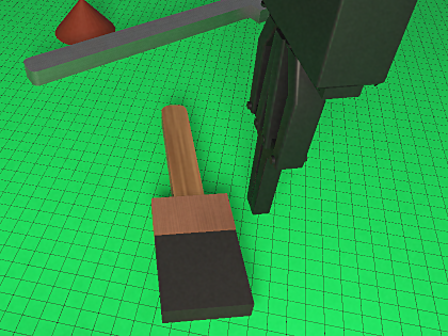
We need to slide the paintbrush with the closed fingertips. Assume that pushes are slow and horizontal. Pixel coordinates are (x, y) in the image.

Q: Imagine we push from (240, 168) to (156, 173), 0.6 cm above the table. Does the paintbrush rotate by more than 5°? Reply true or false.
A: true
